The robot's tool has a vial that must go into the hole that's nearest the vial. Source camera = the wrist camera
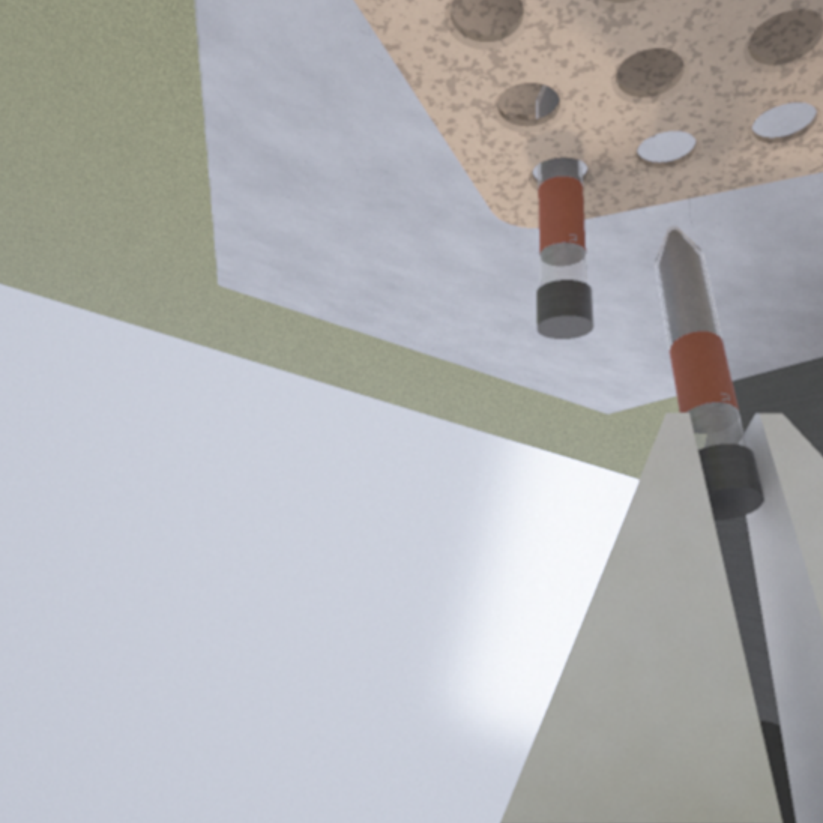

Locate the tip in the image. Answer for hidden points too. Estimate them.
[673, 230]
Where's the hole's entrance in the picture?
[666, 153]
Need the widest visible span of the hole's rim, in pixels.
60
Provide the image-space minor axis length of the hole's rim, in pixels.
35
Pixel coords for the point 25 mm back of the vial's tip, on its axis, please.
[691, 322]
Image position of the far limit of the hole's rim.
[668, 170]
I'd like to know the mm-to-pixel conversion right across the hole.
5.1
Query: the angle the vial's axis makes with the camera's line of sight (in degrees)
44
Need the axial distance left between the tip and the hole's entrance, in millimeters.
14.8
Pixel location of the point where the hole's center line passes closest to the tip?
[671, 216]
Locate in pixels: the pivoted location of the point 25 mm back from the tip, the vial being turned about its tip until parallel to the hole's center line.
[682, 342]
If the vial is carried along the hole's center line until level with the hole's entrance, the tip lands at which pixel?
[668, 168]
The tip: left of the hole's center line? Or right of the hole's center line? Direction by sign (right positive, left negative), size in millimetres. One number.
0.0
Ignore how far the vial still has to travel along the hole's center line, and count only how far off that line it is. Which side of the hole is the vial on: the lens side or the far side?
the far side
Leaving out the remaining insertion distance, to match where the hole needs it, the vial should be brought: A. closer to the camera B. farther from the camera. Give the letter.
A
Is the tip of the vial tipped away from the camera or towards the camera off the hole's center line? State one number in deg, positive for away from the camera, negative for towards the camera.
16
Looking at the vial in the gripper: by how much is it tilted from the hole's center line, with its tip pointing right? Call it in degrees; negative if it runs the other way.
-4
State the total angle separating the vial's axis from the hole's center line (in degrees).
17
